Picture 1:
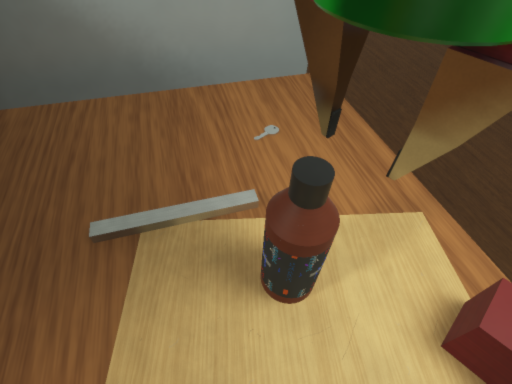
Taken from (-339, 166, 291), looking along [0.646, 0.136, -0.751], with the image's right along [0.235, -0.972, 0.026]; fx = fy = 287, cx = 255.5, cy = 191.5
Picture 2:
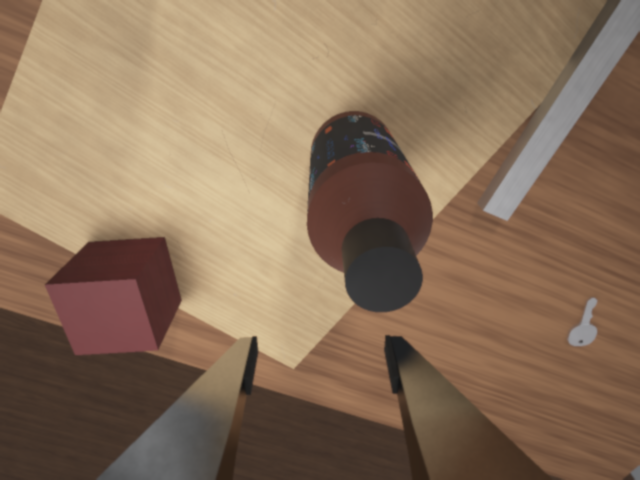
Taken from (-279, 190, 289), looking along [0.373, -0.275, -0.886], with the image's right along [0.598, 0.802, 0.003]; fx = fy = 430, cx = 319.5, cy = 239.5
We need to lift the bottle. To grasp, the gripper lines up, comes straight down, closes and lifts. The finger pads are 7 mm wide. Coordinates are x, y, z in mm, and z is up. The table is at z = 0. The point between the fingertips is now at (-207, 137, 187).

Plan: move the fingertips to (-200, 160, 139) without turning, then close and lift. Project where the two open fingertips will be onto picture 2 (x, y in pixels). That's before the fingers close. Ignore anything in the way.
(328, 246) and (426, 246)

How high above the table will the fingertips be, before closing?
139 mm

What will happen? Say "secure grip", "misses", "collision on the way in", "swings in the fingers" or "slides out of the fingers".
secure grip

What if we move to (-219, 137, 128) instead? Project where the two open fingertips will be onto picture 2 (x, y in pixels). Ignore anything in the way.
(256, 231) and (349, 230)

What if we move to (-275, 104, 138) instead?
(87, 182) and (192, 181)
